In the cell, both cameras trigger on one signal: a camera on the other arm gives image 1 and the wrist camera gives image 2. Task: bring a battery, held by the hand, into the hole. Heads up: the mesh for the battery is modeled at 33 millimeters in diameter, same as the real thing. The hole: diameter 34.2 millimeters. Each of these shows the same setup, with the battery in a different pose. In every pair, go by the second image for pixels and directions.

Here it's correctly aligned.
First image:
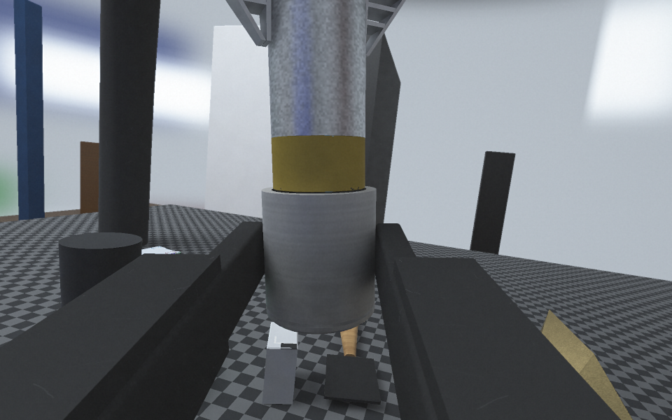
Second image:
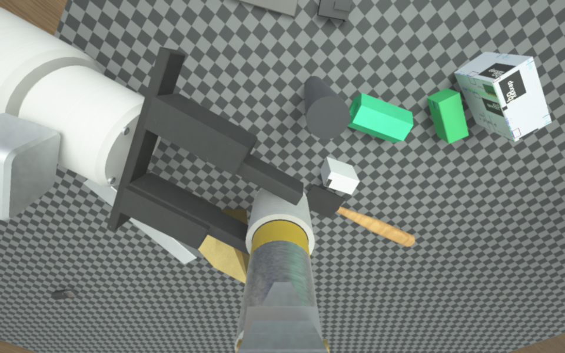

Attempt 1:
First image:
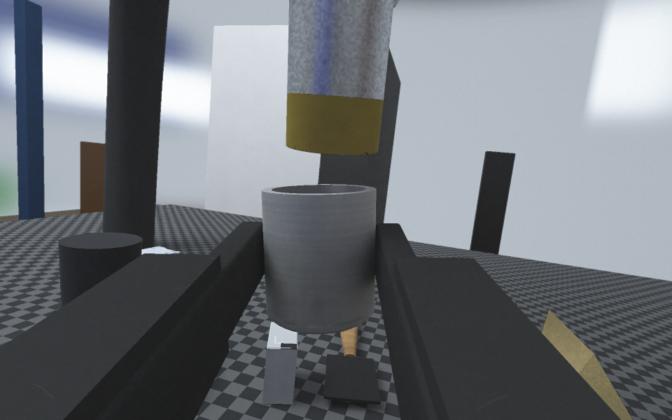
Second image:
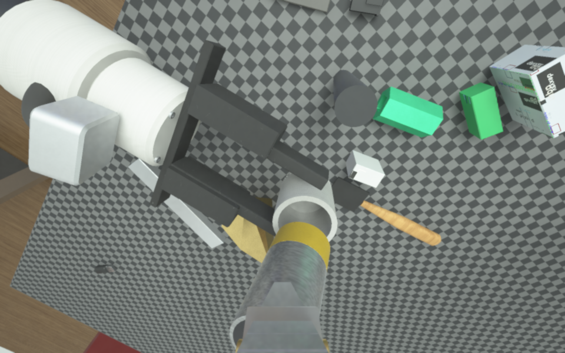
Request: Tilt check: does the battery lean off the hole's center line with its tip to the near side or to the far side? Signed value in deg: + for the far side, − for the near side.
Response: 0

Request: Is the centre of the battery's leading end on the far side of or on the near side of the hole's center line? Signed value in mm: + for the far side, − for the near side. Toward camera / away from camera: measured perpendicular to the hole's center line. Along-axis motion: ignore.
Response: 4.8

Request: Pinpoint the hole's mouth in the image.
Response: (304, 224)

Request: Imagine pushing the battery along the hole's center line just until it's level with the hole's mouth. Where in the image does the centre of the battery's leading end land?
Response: (302, 230)

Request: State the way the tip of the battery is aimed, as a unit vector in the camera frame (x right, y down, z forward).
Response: [0.27, -0.39, 0.88]

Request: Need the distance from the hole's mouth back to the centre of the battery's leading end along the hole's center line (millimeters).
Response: 14.3

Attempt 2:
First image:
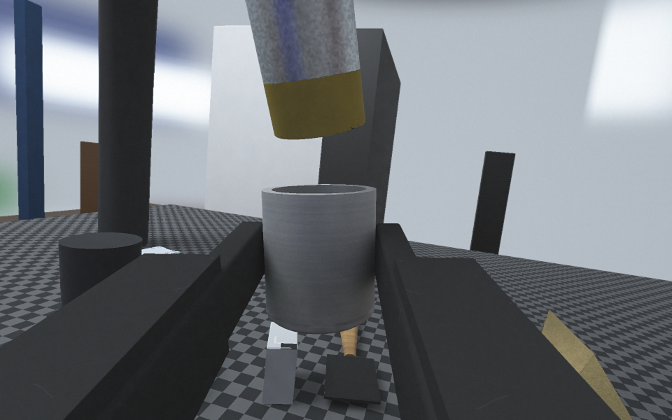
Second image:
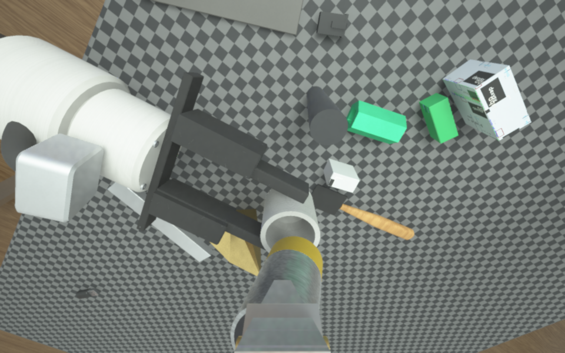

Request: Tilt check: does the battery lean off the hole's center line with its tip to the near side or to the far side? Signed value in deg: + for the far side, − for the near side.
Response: 14

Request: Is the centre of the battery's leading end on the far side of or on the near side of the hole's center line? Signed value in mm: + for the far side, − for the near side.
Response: 1.8

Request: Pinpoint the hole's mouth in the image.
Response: (290, 236)

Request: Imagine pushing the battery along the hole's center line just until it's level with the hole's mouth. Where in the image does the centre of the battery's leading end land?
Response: (293, 238)

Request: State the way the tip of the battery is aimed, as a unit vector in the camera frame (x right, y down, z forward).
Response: [0.20, -0.17, 0.97]

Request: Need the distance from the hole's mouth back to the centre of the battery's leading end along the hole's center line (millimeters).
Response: 21.7

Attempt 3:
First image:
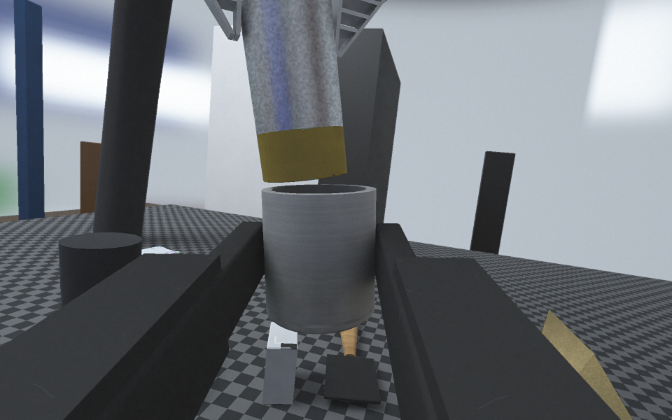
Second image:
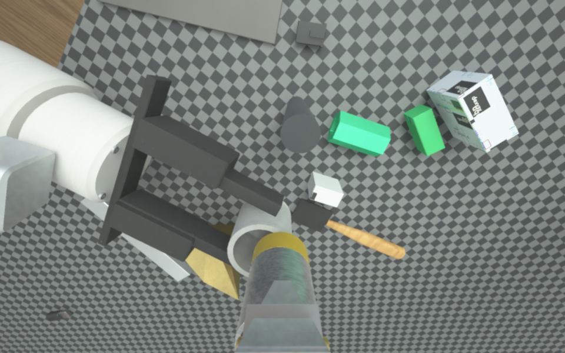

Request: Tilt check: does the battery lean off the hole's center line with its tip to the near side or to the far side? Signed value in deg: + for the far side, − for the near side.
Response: 6

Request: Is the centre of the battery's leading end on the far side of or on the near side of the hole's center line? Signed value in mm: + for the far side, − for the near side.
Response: -1.5

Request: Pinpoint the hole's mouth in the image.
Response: (260, 253)

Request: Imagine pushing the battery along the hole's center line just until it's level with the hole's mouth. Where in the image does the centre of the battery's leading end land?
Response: (280, 252)

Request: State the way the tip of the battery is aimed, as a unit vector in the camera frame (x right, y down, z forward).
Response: [0.00, -0.24, 0.97]

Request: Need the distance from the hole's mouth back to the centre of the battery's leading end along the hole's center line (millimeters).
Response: 3.7

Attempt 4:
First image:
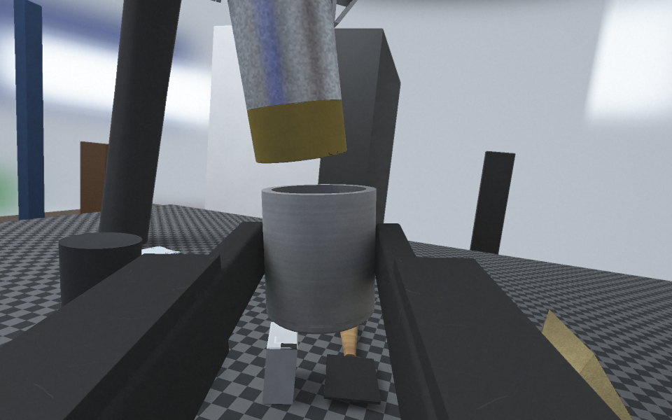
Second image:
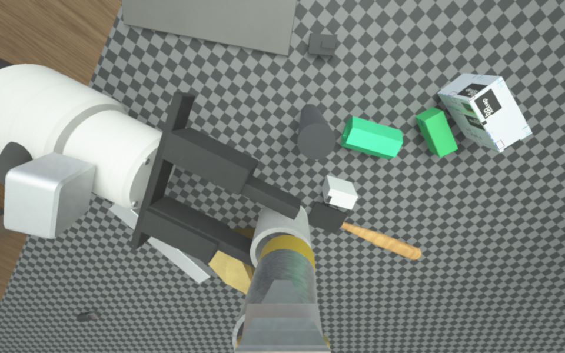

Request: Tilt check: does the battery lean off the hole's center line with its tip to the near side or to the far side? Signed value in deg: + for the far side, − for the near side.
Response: 8

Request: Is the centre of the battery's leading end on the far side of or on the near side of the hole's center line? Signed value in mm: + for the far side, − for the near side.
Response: -5.0

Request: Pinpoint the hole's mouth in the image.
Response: (280, 254)

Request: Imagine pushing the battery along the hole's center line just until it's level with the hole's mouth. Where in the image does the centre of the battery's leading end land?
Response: (287, 248)

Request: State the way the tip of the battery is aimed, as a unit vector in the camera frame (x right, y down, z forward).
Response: [0.09, -0.19, 0.98]

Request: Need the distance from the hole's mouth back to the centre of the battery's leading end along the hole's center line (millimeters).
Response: 11.6
